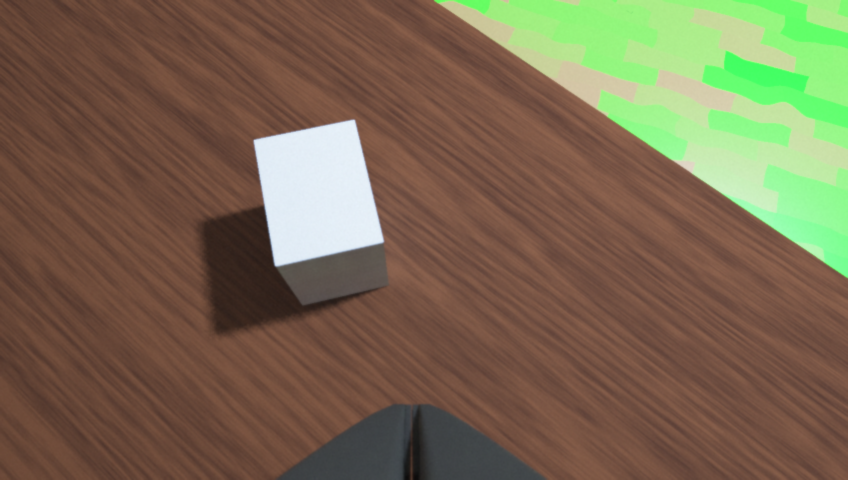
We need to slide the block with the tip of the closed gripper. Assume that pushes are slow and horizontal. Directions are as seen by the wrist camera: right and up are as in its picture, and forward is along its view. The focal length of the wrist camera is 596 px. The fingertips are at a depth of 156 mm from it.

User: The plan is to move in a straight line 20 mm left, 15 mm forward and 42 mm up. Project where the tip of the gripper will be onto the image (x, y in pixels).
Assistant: (341, 250)

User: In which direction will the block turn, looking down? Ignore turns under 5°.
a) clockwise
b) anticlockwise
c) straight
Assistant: c
